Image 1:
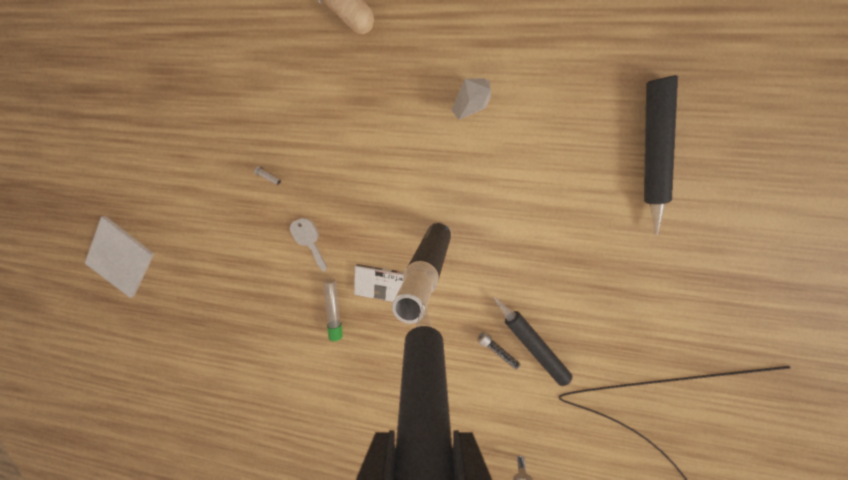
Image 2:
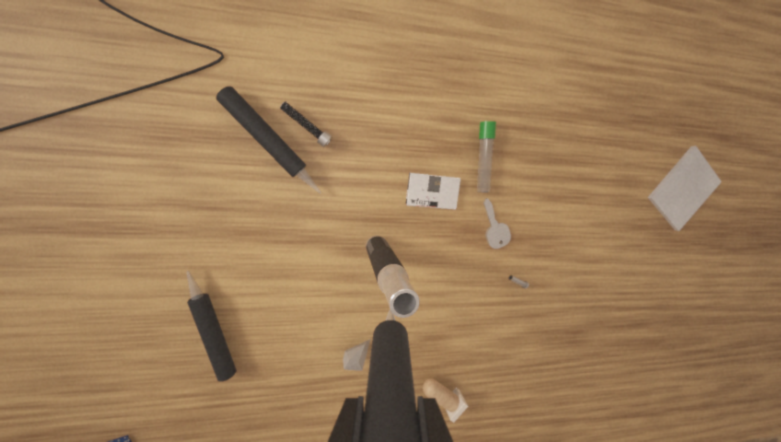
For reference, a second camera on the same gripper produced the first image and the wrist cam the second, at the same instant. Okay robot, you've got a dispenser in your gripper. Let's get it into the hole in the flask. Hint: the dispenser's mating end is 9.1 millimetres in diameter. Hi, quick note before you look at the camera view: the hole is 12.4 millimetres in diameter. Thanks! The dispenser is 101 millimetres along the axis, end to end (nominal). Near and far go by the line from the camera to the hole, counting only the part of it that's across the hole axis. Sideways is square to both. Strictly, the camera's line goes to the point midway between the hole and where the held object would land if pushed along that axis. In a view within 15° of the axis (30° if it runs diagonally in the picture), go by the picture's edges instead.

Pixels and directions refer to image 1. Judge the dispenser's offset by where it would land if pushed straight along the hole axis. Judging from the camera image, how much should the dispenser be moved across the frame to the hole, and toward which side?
6.3 mm toward the left
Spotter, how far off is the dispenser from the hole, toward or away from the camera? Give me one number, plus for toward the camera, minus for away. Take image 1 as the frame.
+5.8 mm
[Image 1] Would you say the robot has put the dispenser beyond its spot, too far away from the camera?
No
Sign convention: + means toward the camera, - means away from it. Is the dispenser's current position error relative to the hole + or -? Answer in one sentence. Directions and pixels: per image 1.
The error is +.
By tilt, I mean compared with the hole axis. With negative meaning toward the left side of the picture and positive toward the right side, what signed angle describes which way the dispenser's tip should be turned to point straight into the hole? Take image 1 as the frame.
+11°
